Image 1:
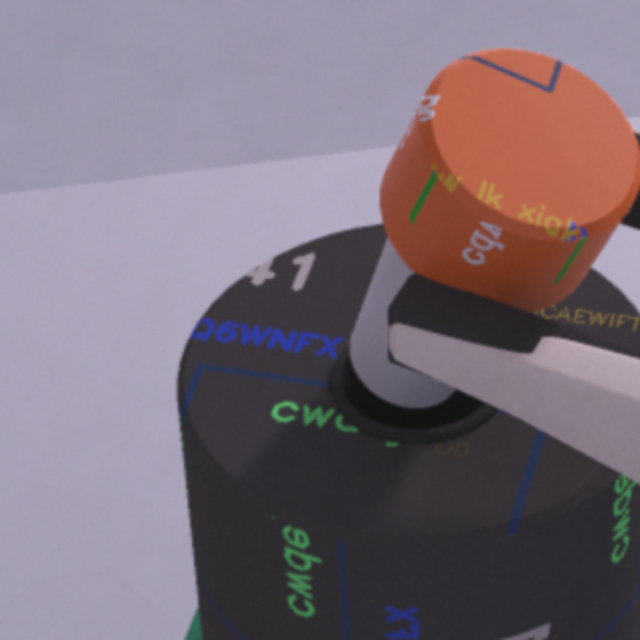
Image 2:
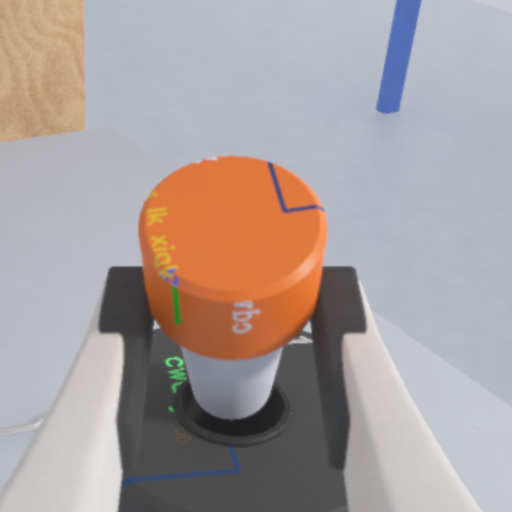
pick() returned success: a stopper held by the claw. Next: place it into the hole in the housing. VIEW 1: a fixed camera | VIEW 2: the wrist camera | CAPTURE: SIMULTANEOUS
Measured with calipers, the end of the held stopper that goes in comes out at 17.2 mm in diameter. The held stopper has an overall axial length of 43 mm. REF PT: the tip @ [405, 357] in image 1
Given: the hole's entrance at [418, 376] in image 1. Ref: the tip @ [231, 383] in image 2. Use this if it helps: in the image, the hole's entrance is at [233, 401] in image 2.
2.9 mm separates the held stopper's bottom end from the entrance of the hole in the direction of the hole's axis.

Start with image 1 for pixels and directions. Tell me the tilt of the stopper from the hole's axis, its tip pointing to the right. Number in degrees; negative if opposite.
-19

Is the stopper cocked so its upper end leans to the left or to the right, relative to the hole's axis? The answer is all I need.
Right

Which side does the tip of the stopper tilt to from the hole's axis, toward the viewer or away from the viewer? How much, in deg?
Away, 15 degrees

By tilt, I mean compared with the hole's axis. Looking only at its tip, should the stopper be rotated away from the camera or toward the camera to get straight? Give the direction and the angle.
Toward the camera, 15°
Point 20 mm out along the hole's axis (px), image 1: [414, 241]
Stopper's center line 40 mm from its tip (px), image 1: [525, 153]
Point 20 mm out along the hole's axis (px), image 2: [244, 302]
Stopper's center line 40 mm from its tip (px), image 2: [232, 233]
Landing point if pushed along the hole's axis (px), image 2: [230, 397]
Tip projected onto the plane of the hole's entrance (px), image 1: [406, 376]

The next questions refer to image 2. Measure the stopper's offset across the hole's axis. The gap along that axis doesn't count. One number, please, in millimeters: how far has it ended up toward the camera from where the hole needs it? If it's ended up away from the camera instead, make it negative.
-1.2 mm

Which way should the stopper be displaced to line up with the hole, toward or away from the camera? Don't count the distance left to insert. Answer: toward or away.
toward
